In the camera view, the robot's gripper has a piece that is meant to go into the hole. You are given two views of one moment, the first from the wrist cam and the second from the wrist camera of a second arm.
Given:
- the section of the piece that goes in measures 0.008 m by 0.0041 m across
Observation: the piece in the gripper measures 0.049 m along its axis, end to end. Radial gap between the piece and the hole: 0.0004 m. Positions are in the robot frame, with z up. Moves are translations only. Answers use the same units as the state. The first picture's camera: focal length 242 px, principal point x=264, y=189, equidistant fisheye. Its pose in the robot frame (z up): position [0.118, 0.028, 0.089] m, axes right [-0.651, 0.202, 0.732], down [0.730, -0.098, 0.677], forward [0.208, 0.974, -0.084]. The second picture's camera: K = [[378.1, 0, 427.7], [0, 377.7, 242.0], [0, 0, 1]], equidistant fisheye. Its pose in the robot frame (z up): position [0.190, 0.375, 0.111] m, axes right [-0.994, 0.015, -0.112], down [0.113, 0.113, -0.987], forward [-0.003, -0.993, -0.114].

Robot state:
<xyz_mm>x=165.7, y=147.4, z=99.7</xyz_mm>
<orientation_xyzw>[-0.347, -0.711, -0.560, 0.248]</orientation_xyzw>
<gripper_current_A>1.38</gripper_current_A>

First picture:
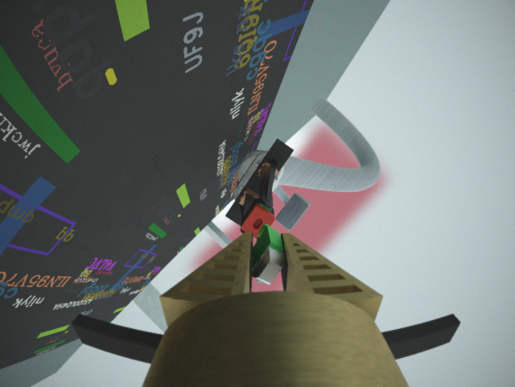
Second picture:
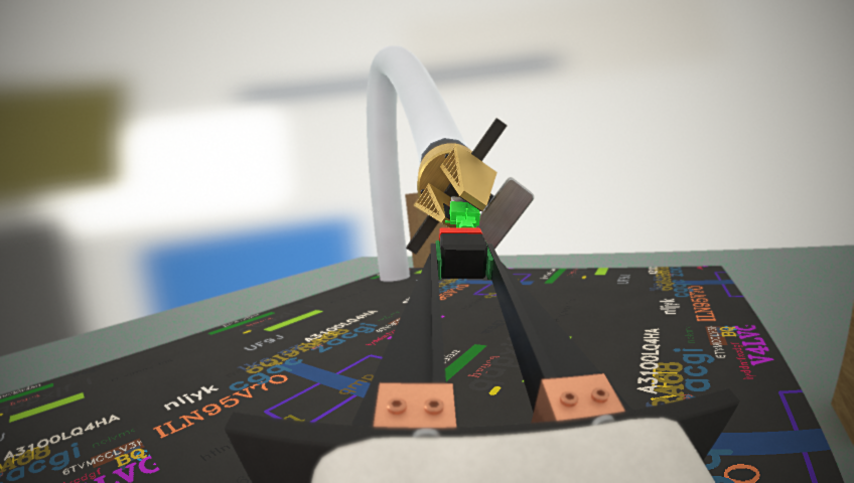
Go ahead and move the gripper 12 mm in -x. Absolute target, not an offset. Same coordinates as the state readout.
x=153.7, y=147.4, z=99.7

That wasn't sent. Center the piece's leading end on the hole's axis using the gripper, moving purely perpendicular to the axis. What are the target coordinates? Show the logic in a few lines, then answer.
Now at x=165.7, y=147.4, z=99.7
Move by x=5.8, y=-0.1, z=0.4
x: 165.7 + 5.8 = 171.5
y: 147.4 - 0.1 = 147.3
z: 99.7 + 0.4 = 100.1
=> x=171.5, y=147.3, z=100.1
